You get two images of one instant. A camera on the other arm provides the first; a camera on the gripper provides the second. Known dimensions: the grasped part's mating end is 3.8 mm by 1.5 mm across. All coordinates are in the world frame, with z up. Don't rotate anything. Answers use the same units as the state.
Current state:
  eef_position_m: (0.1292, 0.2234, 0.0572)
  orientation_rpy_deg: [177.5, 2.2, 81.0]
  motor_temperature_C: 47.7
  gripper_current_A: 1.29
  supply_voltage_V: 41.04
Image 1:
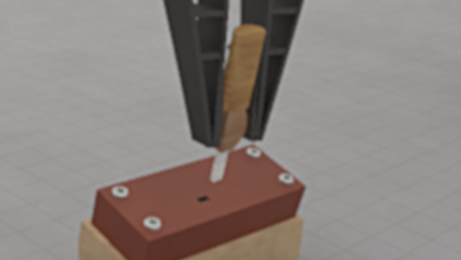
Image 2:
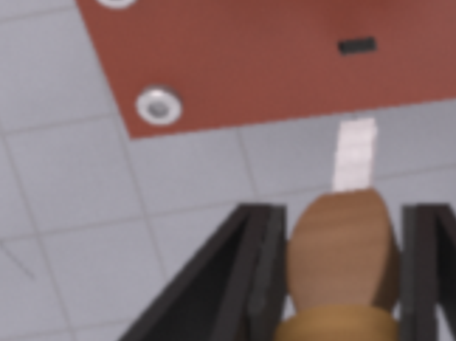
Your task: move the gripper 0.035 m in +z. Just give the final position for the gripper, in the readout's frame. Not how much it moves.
(0.1292, 0.2234, 0.0922)
